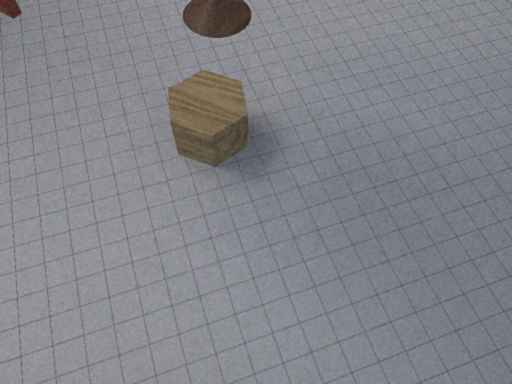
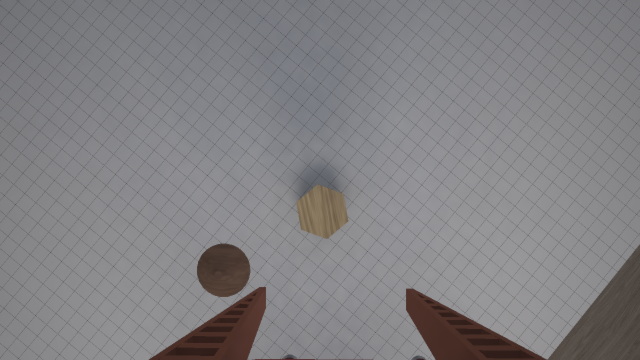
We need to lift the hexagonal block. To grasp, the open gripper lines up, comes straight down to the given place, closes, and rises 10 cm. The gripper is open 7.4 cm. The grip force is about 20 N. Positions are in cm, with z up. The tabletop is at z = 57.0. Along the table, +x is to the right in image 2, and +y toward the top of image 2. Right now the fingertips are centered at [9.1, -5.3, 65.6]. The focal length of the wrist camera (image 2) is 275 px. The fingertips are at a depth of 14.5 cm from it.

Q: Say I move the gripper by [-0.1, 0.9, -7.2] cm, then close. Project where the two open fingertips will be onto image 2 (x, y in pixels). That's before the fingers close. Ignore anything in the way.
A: [281, 248] and [375, 249]

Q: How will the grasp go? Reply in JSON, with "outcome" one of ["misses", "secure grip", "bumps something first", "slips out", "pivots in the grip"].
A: {"outcome": "misses"}

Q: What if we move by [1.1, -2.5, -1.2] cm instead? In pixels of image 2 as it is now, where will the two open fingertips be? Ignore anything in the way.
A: [288, 334] and [418, 335]

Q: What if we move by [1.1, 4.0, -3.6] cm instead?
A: [292, 213] and [404, 215]
